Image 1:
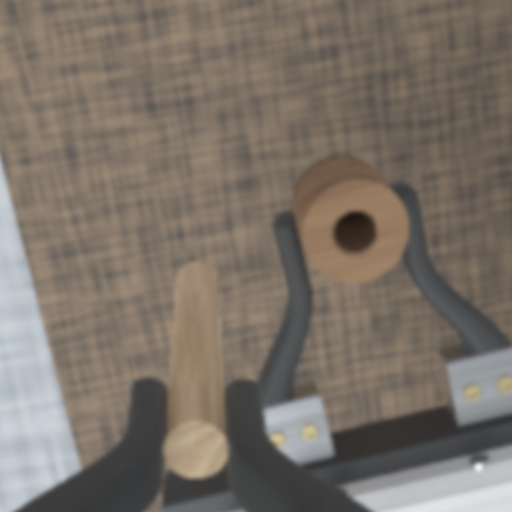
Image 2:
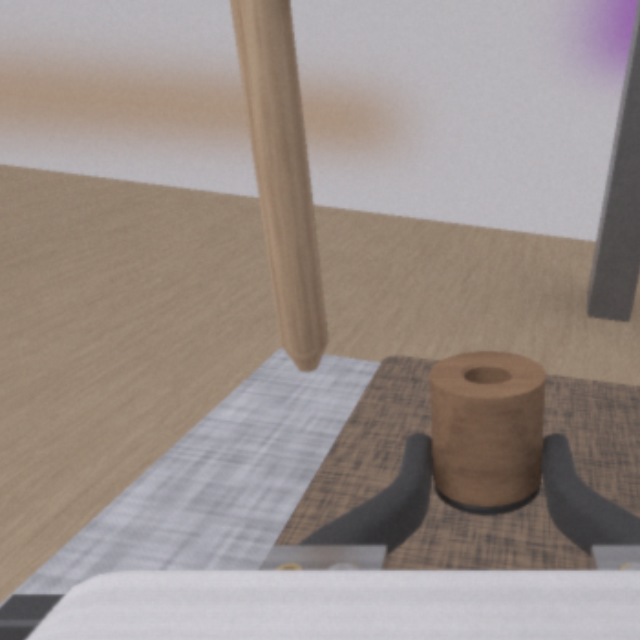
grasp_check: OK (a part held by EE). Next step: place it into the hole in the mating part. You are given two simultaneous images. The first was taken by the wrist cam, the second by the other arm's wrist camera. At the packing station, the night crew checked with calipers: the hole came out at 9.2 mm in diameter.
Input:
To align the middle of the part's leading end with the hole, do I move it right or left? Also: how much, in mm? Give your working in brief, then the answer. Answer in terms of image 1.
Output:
Tip at [197, 273], hole at [355, 232]
Gap along the axis ≈ 0.9 mm
Pushed straight in, it lands at [197, 272]
Its miss has a component of 163.4 px left
Scale that way ≈ 4.75 px/mm
Offset = 163.4 / 4.75 = 34.4 mm
=> Right, 34.4 mm
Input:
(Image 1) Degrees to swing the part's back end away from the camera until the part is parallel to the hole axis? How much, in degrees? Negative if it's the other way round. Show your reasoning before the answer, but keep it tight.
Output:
If it were straight, the part would be seen about 18° from end-on
It's seen about 18° from end-on
Its back end leans 18 - 18 = 0°
=> 0
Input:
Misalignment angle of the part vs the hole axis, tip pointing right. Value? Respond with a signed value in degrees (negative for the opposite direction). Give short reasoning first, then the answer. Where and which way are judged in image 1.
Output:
Tip at [197, 273]
50 mm back along its center line: [196, 368]
If it were straight, that would be at [197, 368]
The difference has a component of 1.0 px left
At about 6.05 px/mm, that's 1.0 / 6.05 = 0.2 mm
Its back end leans asin(0.2 / 50) = 0° that way
=> 0
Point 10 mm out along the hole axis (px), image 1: [363, 246]
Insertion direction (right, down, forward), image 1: [-0.02, -0.42, 0.91]
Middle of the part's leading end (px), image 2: [308, 368]
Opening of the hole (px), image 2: [487, 373]
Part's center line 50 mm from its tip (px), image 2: [270, 75]
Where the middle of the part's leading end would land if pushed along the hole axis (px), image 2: [308, 372]
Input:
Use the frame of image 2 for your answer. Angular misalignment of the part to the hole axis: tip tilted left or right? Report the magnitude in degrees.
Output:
0°
